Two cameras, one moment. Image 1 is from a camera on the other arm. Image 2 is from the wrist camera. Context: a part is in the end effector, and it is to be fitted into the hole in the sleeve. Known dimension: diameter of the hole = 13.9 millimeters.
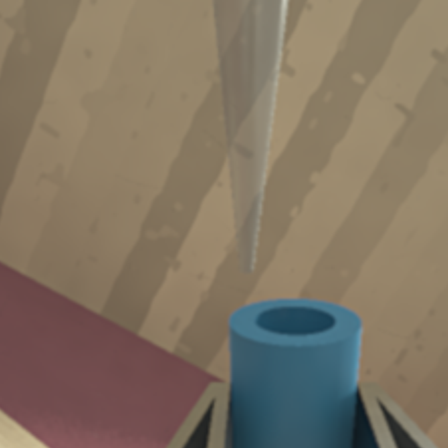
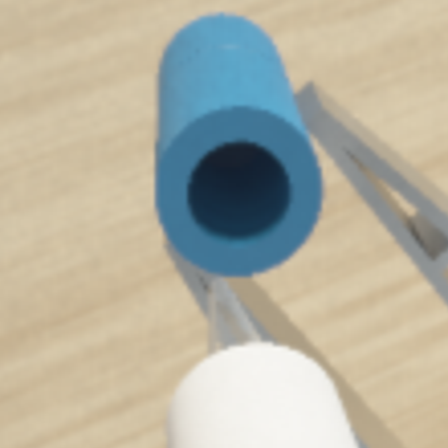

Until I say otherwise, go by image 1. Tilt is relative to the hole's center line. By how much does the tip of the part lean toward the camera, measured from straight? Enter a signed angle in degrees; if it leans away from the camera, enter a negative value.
-3°
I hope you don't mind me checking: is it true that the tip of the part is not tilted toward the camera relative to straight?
Yes
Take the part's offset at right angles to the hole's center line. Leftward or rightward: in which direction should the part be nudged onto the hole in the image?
Rightward
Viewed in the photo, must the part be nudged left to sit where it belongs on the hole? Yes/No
No
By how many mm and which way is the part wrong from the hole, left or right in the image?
8.0 mm left
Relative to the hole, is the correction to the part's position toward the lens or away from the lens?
Away from the lens
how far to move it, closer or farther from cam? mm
farther, 5.0 mm
